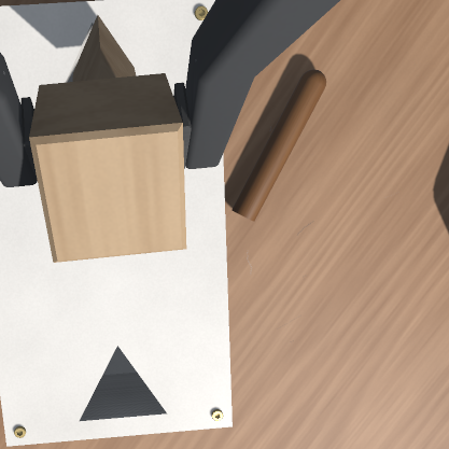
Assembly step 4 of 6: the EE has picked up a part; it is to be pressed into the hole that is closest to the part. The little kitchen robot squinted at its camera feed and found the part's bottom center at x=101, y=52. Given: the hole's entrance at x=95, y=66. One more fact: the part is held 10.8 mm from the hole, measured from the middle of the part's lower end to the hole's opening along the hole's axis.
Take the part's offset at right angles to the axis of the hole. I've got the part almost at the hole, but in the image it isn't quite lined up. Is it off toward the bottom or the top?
top
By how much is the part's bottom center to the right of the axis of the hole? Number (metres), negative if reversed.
0.0021
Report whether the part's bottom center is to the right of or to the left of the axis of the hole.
right
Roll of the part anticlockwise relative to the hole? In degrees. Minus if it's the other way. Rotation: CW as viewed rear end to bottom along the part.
1.7
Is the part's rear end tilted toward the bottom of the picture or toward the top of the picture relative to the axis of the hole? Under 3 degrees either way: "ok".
down
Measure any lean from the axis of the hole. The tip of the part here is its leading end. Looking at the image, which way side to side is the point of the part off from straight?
Left
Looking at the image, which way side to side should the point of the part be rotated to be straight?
Right
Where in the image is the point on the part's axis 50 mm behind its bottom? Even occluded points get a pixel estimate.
x=106, y=114
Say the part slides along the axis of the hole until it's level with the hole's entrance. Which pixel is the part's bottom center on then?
x=102, y=56
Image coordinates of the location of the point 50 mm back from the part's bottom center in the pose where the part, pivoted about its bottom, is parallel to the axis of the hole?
x=98, y=24
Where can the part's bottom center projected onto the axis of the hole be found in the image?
x=94, y=63
